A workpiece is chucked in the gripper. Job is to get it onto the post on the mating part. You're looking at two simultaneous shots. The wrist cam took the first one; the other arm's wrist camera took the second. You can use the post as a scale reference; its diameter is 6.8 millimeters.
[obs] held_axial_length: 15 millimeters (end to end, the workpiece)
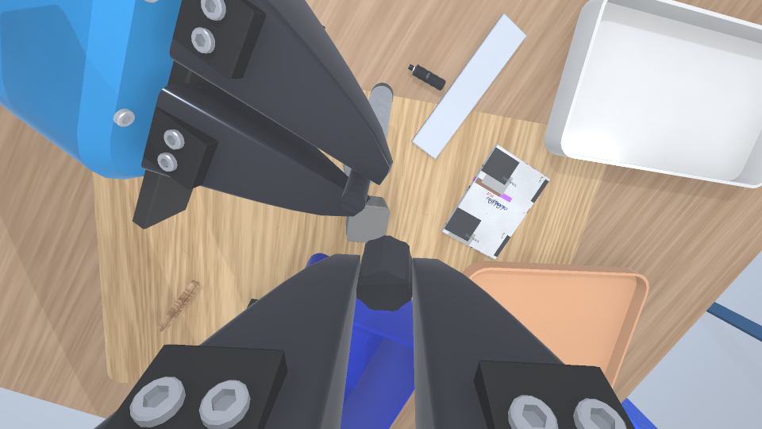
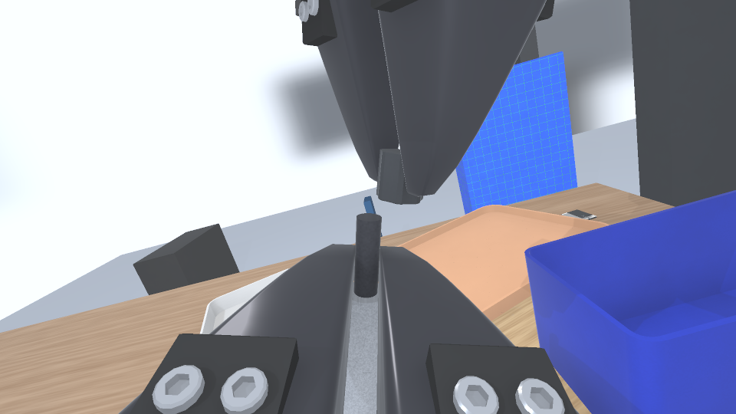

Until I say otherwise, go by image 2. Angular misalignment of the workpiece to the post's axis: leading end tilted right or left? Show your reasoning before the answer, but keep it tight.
Leading end at (399, 198)
10 mm back along its center line: (402, 167)
If it were straight, that would be at (401, 167)
The difference has a component of 1.1 px right
At about 3.24 px/mm, that's 1.1 / 3.24 = 0.3 mm
Its rear end leans asin(0.3 / 10) = 2° that way, so its leading end points left
Answer: Left
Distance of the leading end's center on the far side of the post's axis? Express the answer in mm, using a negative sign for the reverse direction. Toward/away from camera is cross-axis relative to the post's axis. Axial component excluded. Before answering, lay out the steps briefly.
Image 2: leading end at (399, 198), post at (369, 217)
Image 1: leading end at (387, 254), post at (353, 202)
Let g be the gap along the axis, d the offset away from image 2's camera, and s the offset to the right in image 2
s ≈ 8.4 mm
In image 2 it looks 6.4 mm out along the axis: 0.95 g + 0.32 d - 0.02 s = 6.4
In image 1 it looks 13.7 mm across the axis (right is positive): 0.94 d - 0.34 s = 13.7
Solving: g = 1.0 mm, d = 17.6 mm
Answer: +17.6
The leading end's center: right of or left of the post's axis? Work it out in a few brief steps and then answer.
Leading end at (399, 198), post at (369, 217)
Gap along the axis ≈ 1.1 mm
Pushed straight on, it lands at (398, 201)
Its miss has a component of 28.6 px right
Scale that way ≈ 3.41 px/mm
Offset = 28.6 / 3.41 = 8.4 mm
Answer: Right
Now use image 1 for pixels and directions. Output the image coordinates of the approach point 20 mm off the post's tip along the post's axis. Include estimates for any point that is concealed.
(340, 248)
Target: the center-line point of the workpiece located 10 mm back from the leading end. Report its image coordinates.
(384, 279)
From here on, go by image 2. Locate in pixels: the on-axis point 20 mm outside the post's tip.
(372, 141)
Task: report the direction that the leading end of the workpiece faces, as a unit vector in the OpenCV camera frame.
[-0.08, 0.96, 0.28]
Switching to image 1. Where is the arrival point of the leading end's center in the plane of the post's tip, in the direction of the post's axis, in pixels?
(387, 252)
